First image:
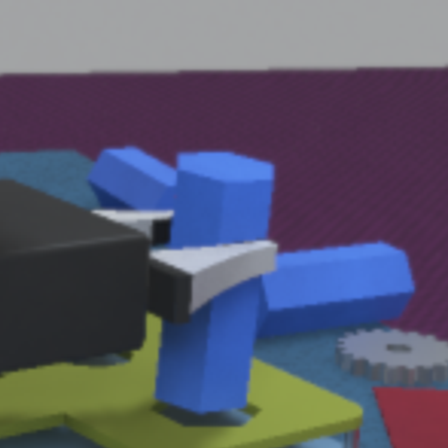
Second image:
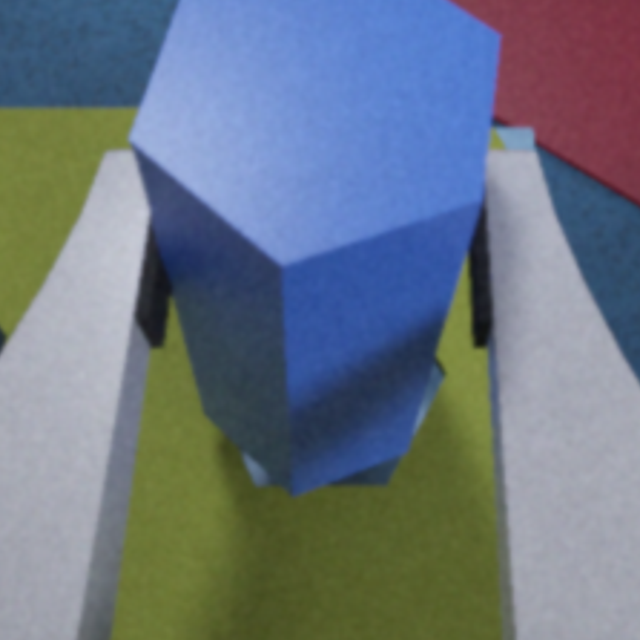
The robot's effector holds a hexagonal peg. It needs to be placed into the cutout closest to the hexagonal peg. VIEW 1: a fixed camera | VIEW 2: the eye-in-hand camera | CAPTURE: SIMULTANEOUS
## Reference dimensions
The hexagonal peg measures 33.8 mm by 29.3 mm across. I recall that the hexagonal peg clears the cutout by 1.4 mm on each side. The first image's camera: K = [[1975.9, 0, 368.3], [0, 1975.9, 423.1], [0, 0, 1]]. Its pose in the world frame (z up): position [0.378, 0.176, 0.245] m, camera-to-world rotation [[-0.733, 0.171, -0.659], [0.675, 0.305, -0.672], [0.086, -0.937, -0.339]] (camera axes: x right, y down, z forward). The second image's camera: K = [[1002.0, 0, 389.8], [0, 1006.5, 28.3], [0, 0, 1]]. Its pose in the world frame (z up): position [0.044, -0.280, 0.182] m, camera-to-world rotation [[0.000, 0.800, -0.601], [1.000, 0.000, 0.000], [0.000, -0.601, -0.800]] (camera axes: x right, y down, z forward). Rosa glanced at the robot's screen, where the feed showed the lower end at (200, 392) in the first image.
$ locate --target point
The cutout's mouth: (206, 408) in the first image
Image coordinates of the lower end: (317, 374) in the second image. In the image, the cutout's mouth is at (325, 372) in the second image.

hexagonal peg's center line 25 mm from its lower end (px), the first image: (208, 320)
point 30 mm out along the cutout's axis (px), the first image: (211, 320)
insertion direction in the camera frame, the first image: [-0.09, 0.94, 0.34]
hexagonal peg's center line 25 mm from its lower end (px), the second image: (318, 308)
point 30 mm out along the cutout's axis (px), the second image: (313, 296)
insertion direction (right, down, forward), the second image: [0.00, 0.60, 0.80]
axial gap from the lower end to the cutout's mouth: 5.6 mm
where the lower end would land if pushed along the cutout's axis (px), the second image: (319, 386)
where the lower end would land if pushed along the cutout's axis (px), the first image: (199, 409)

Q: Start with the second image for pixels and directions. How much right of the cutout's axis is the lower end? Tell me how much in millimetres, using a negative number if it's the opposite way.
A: -1.3

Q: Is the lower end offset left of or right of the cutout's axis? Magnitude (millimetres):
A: 1.3 mm left

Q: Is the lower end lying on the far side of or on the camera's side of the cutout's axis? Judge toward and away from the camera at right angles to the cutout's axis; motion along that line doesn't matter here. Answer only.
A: camera's side

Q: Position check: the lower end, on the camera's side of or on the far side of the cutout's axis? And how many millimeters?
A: 1.8 mm to the camera's side

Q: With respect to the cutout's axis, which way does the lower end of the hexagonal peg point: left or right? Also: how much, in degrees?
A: 3.8° left

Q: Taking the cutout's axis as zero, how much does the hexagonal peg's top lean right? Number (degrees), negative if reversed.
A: 3.8

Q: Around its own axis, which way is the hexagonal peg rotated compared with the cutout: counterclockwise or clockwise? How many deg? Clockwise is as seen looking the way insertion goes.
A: 21.2° counterclockwise

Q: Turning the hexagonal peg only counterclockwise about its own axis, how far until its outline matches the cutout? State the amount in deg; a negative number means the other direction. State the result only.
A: -21.2

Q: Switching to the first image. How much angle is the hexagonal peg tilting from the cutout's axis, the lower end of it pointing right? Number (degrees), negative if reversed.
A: -2.7

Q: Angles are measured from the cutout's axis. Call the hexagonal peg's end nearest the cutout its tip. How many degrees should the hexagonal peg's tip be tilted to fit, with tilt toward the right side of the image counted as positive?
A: 2.7°

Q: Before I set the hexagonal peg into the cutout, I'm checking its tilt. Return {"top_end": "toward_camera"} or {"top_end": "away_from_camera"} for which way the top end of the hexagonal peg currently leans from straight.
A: {"top_end": "toward_camera"}

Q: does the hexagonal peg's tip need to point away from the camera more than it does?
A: no

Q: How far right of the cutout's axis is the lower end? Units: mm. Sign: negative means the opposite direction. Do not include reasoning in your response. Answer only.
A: -2.1

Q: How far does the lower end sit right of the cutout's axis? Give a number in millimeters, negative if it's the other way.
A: -2.1
